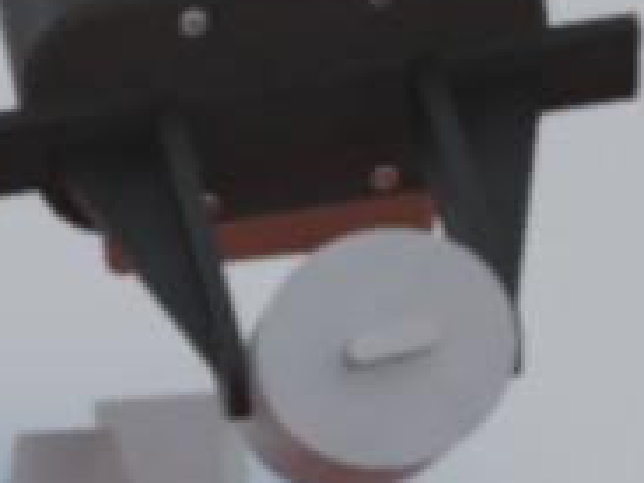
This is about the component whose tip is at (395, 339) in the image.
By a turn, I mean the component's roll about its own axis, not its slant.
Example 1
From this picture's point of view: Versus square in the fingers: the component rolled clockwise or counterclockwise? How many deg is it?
4° counterclockwise
